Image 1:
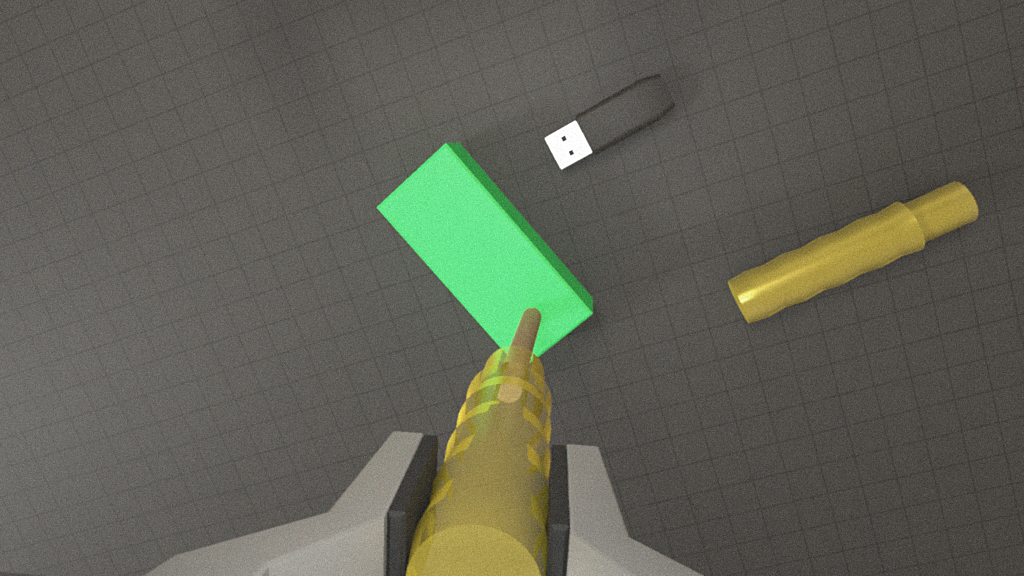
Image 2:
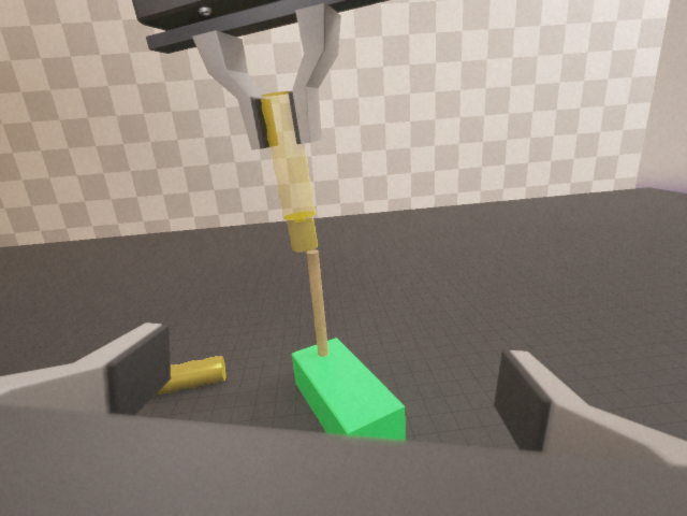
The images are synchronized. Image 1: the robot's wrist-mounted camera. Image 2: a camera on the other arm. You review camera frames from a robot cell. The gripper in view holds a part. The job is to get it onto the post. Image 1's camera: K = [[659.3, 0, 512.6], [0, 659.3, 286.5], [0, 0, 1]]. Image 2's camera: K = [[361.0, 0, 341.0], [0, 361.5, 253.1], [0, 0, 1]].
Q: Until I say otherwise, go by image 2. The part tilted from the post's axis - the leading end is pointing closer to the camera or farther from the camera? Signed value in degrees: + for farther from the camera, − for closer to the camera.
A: 0

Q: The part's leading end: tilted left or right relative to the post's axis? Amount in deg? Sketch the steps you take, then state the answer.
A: Leading end at (305,247)
50 mm back along its center line: (288,150)
If it were straight, that would be at (294,149)
The difference has a component of 6.0 px left
At about 2.09 px/mm, that's 6.0 / 2.09 = 2.9 mm
Its tail end leans asin(2.9 / 50) = 3° that way, so its leading end points right
Answer: right, 3 degrees

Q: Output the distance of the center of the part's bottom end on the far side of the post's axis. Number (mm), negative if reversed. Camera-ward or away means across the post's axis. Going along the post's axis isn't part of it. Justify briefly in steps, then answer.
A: Image 2: leading end at (305,247), post at (312,251)
Image 1: leading end at (514,374), post at (508,389)
Let g be the gap along the axis, d the offset away from image 2's camera, and s the offset to the right in image 2
s ≈ -3.6 mm
In image 2 it looks 2.4 mm out along the axis: 0.95 g + 0.31 d = 2.4
In image 1 it looks 0.2 mm across the axis (right is positive): 0.61 d - 0.79 s = 0.2
Solving: g = 3.9 mm, d = -4.3 mm
Answer: -4.3
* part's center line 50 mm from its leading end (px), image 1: (493,481)
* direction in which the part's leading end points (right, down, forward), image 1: [0.06, -0.19, 0.98]
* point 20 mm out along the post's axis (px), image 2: (308,215)
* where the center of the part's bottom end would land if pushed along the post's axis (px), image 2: (306,255)
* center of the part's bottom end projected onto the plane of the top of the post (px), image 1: (516,368)
